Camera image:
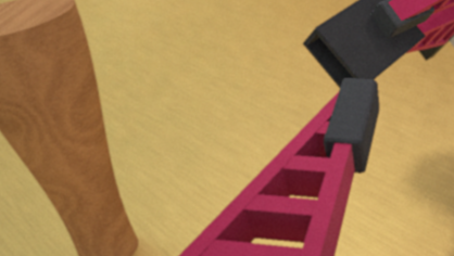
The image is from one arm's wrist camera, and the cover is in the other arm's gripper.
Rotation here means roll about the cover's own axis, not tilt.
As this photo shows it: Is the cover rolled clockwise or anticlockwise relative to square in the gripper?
Clockwise

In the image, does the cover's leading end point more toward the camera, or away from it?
Toward
